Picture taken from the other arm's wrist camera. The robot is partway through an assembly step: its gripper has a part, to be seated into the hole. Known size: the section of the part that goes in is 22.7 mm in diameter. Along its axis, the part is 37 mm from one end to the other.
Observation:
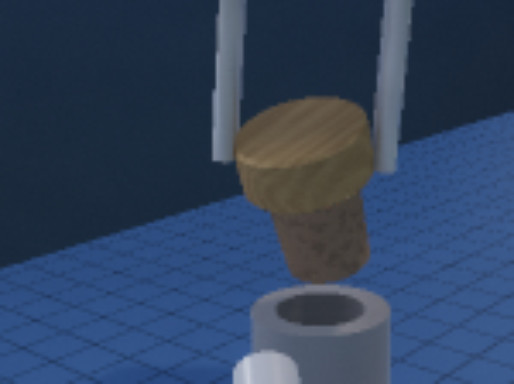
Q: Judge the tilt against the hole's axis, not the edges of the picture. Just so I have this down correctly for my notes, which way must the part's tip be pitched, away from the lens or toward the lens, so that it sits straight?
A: Toward
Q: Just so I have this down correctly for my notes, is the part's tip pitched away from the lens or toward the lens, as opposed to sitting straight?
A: Away
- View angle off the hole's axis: 68°
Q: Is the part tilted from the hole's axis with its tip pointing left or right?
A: Right
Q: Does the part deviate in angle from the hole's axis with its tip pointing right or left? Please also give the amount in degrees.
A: Right, 10°
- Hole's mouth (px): (320, 308)
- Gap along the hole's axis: 12.9 mm
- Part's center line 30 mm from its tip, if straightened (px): (326, 140)
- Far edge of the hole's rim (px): (320, 292)
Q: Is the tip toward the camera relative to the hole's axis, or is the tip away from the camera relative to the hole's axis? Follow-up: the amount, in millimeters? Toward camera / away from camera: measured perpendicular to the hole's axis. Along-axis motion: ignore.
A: Unclear from this view: somewhere between 3.0 mm toward and 7.0 mm away. A closer look or another angle would help.
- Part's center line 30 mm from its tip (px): (304, 155)
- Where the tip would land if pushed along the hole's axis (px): (329, 305)
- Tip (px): (328, 258)
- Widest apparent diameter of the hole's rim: 90 px
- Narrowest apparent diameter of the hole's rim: 33 px
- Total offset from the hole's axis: 3.0 mm
